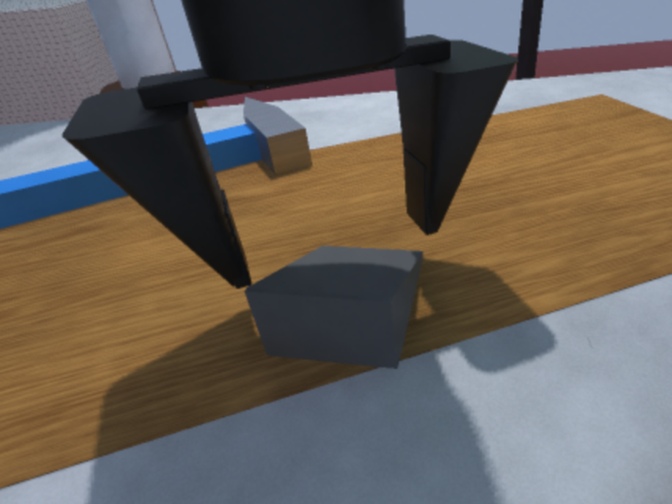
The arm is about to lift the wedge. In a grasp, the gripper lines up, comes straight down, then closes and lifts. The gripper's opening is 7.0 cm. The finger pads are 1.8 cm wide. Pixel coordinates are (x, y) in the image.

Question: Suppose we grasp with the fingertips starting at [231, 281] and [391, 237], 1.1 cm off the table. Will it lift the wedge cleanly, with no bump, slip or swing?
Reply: No.
